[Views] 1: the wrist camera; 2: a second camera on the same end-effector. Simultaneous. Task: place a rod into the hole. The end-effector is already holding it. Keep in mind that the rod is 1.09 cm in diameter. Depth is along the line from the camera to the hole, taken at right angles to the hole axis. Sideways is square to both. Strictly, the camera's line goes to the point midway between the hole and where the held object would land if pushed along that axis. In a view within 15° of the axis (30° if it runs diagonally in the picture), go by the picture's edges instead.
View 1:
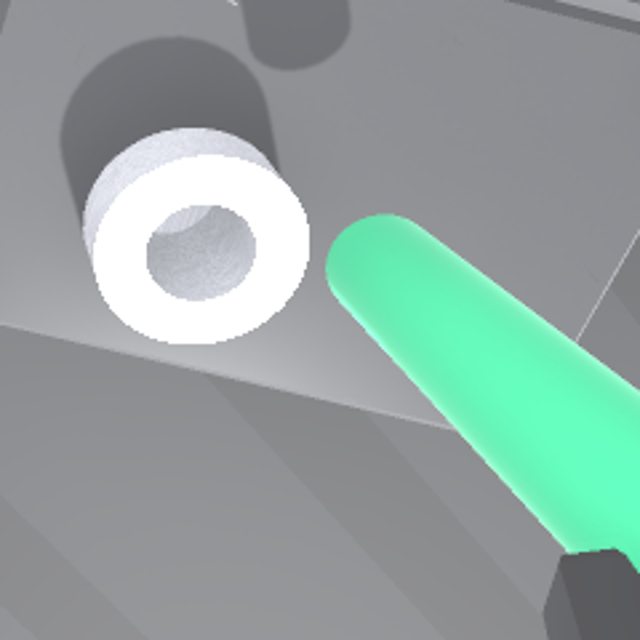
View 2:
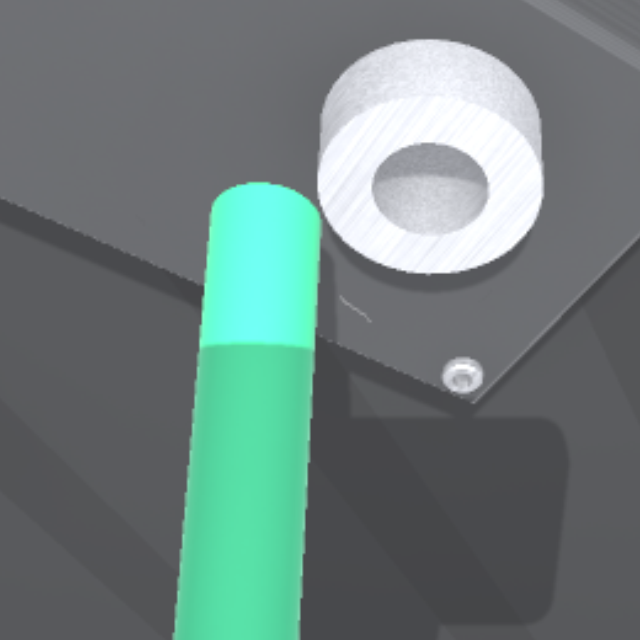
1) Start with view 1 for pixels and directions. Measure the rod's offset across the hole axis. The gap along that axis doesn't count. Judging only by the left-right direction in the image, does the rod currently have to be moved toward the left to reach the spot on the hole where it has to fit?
Yes

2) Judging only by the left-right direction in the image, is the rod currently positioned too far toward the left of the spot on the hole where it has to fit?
No

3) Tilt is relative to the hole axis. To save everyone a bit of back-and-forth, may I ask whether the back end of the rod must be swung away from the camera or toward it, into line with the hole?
Away
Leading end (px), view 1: (380, 265)
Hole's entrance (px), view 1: (200, 253)
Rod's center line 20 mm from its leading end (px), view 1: (466, 343)
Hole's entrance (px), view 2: (430, 190)
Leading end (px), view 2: (266, 220)
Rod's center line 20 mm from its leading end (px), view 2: (254, 391)
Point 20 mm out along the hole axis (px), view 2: (429, 333)
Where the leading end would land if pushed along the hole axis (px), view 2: (270, 168)
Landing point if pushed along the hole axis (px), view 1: (354, 233)

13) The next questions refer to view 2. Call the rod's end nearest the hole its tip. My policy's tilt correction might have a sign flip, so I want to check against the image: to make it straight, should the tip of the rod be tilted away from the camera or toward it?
The tip should be tilted away from the camera.
